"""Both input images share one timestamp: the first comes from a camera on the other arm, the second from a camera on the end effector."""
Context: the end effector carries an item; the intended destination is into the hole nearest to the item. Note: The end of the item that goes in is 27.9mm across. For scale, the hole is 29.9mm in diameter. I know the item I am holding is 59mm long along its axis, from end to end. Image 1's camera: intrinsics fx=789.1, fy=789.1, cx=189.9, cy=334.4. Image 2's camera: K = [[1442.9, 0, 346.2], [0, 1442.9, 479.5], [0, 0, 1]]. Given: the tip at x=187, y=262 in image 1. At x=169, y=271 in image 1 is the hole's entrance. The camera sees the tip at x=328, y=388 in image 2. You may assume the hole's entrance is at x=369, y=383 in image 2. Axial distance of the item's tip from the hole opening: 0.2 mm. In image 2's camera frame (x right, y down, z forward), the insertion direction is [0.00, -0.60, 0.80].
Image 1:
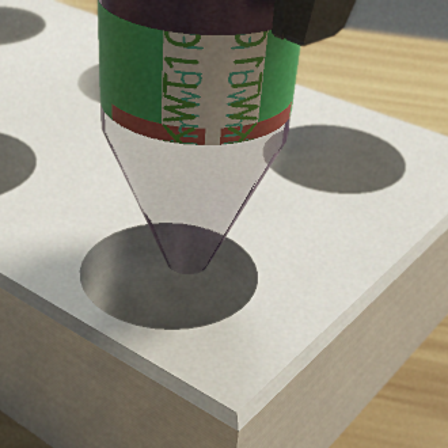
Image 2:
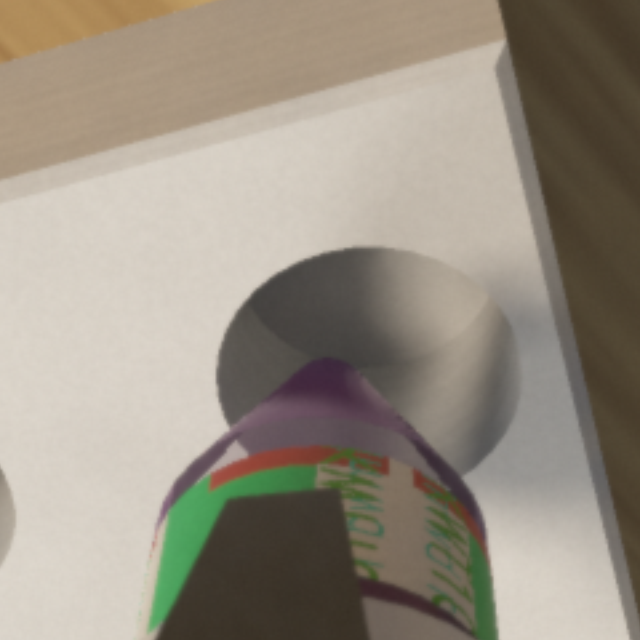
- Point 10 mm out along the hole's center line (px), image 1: x=170, y=221
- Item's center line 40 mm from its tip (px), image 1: x=200, y=23
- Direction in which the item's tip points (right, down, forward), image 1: [-0.05, 0.76, 0.65]
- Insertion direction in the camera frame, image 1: [-0.04, 0.75, 0.66]
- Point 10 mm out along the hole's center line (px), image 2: x=369, y=443
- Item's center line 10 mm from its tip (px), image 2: x=325, y=448
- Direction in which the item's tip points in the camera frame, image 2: [0.01, -0.60, 0.80]
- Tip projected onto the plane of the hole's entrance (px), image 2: x=328, y=387
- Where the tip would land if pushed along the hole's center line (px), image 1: x=187, y=263

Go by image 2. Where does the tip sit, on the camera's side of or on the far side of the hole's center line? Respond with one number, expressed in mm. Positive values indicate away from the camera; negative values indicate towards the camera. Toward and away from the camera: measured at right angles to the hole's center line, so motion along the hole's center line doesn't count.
0

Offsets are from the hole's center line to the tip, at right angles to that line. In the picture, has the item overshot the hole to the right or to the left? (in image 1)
It has overshot to the right.

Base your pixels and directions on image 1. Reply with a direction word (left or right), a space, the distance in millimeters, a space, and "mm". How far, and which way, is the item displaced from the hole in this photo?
right 3 mm
